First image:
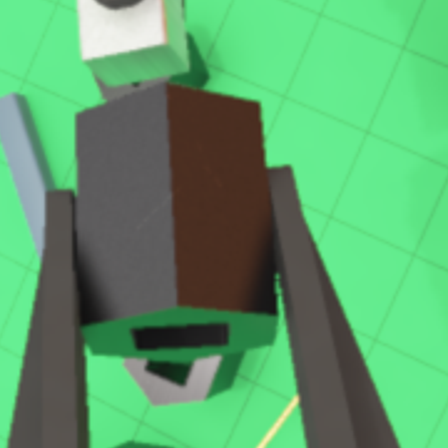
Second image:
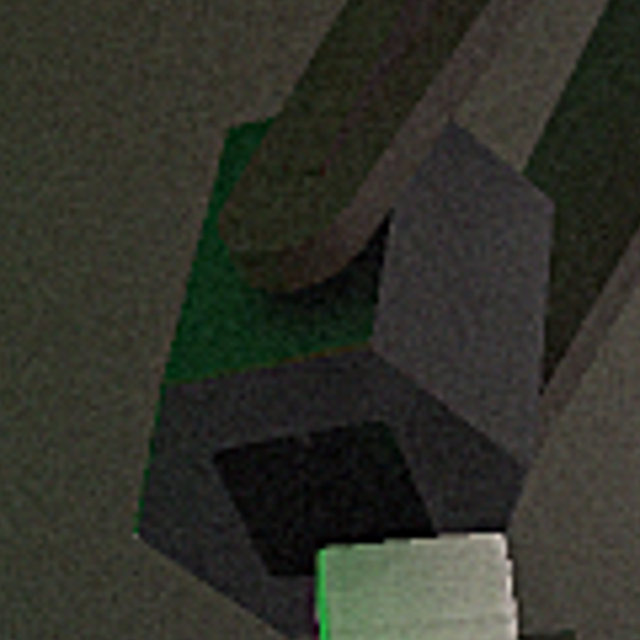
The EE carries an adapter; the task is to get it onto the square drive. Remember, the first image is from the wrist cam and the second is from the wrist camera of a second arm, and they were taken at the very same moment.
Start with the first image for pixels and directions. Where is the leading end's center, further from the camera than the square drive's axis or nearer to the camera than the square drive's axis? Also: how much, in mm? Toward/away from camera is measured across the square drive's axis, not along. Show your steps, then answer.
The first image: leading end at (170, 128), square drive at (137, 65)
The second image: leading end at (327, 502), square drive at (415, 606)
Let g be the gap along the axis, d the offset away from the first image's camera, and s the offset to the right in the first image
s ≈ 3.8 mm
In the first image it looks 9.5 mm out along the axis: 0.94 g + 0.35 d = 9.5
In the second image it looks -5.5 mm across the axis (right is positive): -0.97 d - 0.25 s = -5.5
Solving: g = 8.4 mm, d = 4.7 mm
Answer: further, 4.7 mm

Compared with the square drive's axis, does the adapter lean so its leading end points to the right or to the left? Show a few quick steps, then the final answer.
Leading end at (170, 128)
30 mm back along its center line: (180, 329)
If it were straight, that would be at (192, 334)
The difference has a component of 11.3 px to the left
At about 7.31 px/mm, that's 11.3 / 7.31 = 1.5 mm
Its back end leans asin(1.5 / 30) = 3° that way, so its leading end points to the right
Answer: right

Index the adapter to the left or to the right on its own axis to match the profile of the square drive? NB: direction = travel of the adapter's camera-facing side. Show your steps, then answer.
Across its leading end, its midline runs from (80, 134) to (259, 123)
Matched to the square drive, that would run from (85, 142) to (257, 114)
So it's rolled about 14° to the right
Answer: left

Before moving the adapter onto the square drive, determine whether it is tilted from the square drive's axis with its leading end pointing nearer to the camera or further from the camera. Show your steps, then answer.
If it were straight, the adapter would be seen about 73° from end-on
It's seen about 65° from end-on
Its back end leans 73 - 65 = 8° nearer to the camera, so its leading end points further from the camera
Answer: further
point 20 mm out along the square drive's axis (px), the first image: (150, 201)
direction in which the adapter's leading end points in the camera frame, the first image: [-0.05, -0.93, 0.35]
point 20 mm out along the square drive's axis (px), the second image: (397, 412)
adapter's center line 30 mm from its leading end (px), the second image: (370, 245)
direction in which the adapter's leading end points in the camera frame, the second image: [-0.10, 0.77, -0.63]
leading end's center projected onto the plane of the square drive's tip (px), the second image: (332, 588)
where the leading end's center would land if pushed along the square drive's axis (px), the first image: (164, 74)

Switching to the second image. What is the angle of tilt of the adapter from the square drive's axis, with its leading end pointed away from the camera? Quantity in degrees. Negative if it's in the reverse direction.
-1

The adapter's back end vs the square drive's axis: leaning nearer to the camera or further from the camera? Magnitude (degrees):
further, 1°
